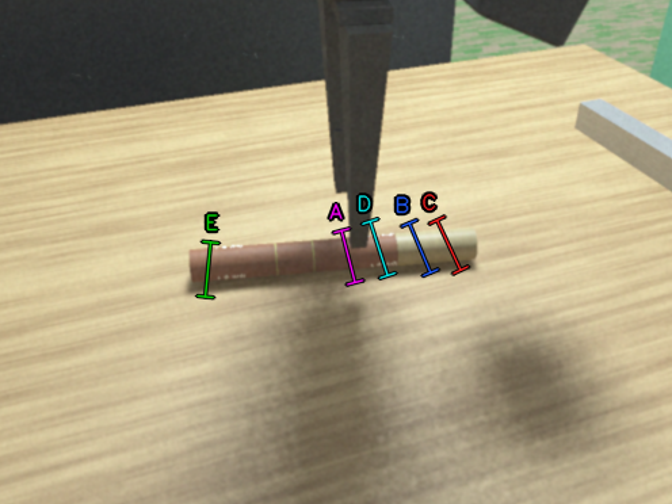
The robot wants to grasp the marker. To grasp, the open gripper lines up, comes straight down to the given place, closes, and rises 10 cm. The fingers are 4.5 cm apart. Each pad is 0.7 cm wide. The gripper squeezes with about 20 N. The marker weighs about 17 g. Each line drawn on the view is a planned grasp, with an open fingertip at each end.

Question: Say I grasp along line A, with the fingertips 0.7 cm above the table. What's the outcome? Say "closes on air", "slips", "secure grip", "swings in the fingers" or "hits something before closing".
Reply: secure grip
